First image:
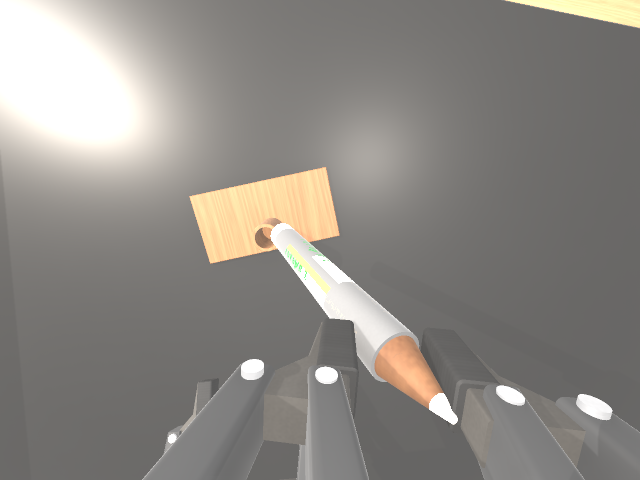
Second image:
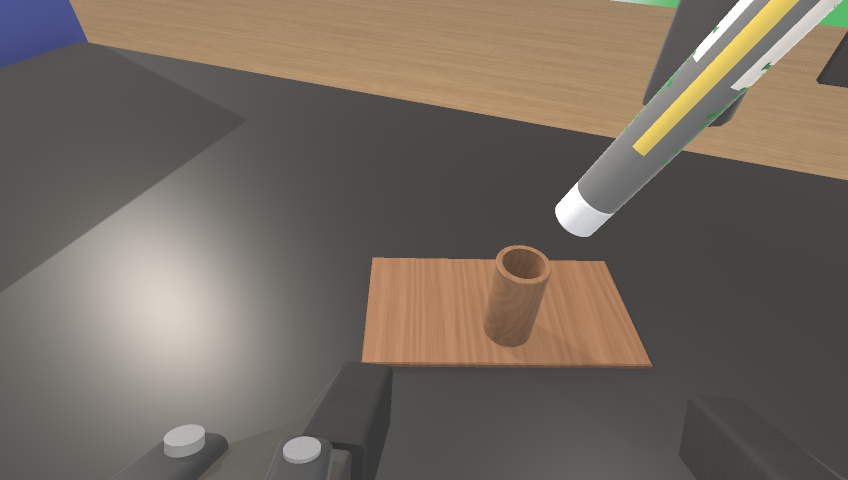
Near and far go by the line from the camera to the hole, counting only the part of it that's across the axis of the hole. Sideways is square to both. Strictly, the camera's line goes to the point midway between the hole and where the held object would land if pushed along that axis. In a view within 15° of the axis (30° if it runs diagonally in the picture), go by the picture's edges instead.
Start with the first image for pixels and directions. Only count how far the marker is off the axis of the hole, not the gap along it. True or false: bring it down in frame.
True
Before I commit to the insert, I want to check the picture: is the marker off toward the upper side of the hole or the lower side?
It's off toward the upper side in the picture.
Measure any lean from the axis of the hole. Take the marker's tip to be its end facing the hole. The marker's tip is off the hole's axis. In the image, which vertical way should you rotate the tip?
Down
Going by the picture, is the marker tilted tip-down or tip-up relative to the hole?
tip-up
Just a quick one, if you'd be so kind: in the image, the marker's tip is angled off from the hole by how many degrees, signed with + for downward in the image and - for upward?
-6°
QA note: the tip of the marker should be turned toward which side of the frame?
Right
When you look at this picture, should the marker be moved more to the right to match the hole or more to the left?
left
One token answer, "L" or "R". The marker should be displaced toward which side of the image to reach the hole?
L
